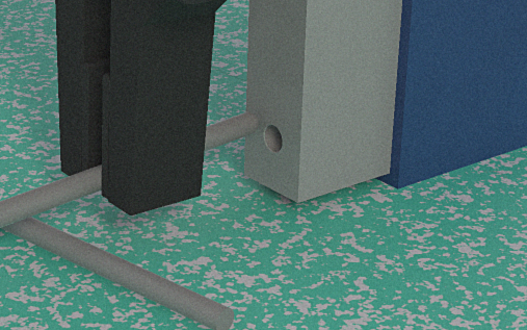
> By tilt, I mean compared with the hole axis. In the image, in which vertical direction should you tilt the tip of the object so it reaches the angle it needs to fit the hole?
Down
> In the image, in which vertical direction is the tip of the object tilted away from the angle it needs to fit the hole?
Up
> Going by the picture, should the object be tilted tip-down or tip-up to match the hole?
tip-down
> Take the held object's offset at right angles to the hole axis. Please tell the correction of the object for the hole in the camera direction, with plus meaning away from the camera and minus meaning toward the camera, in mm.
-3.2 mm
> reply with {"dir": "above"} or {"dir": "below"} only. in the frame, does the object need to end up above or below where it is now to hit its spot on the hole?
{"dir": "below"}
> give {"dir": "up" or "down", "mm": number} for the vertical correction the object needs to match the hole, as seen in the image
{"dir": "down", "mm": 4.2}
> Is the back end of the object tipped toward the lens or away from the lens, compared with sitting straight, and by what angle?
Away from the lens, 2°
